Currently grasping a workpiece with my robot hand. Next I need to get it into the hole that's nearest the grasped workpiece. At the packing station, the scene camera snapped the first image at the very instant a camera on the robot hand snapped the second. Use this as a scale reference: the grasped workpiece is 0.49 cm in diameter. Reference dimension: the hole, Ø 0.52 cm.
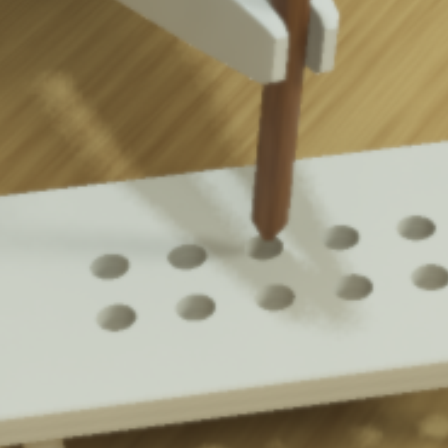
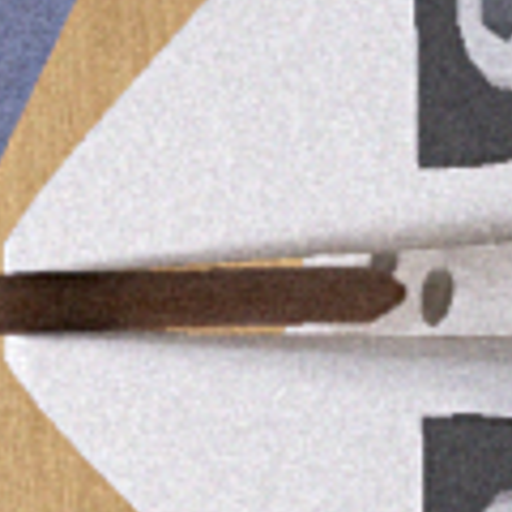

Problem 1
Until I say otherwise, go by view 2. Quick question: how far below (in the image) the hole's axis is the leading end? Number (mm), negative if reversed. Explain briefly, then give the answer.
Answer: Leading end at (402, 293), hole at (436, 295)
Gap along the axis ≈ 2.5 mm
Pushed straight in, it lands at (428, 296)
Its miss has a component of 2.6 px toward the bottom of the picture
Scale that way ≈ 12.1 px/mm
Offset = 2.6 / 12.1 = 0.2 mm
Answer: 0.2
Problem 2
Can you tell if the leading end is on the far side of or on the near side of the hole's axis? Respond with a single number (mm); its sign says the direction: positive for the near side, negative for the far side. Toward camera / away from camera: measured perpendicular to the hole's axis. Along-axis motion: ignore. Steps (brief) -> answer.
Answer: View 2: leading end at (402, 293), hole at (436, 295)
View 1: leading end at (267, 237), hole at (263, 247)
Let g be the gap along the axis, d the offset away from view 2's camera, and s the offset downward in view 2
s ≈ 0.2 mm
In view 2 it looks 2.7 mm out along the axis: 0.87 g + 0.5 d = 2.7
In view 1 it looks 1.2 mm out along the axis: 0.77 g - 0.6 d + 0.21 s = 1.2
Solving: g = 2.4 mm, d = 1.2 mm
Answer: -1.2
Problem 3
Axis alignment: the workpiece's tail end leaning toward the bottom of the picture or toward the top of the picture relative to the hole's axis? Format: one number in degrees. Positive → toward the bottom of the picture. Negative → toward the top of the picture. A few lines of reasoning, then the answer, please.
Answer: Leading end at (402, 293)
30 mm back along its center line: (61, 302)
If it were straight, that would be at (62, 245)
The difference has a component of 56.4 px toward the bottom of the picture
At about 12.65 px/mm, that's 56.4 / 12.65 = 4.5 mm
Its tail end leans asin(4.5 / 30) = 9° that way, so its leading end points toward the top of the picture
Answer: 9
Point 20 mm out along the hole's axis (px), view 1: (255, 123)
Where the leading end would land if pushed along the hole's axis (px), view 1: (268, 252)
